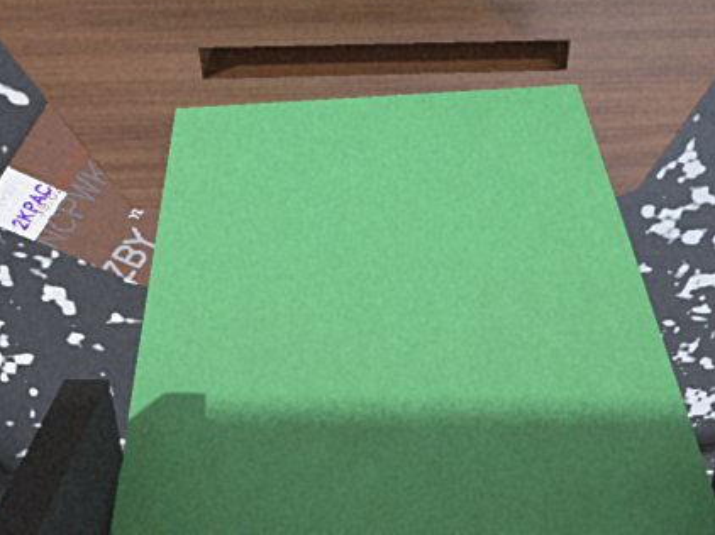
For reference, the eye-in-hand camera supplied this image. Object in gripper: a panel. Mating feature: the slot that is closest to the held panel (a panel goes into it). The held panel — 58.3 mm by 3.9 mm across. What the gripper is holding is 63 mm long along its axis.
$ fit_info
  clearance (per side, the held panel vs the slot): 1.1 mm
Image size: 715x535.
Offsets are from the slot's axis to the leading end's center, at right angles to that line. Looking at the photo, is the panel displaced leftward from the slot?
Yes
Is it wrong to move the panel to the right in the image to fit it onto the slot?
No
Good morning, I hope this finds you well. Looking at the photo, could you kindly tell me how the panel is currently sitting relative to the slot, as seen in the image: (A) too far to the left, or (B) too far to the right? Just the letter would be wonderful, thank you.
A
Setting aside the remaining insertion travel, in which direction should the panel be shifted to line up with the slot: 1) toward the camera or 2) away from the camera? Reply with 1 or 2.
2
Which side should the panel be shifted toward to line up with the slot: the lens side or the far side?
the far side
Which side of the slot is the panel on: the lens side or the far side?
the lens side
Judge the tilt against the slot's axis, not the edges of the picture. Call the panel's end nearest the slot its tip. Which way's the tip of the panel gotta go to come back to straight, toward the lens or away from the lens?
Away
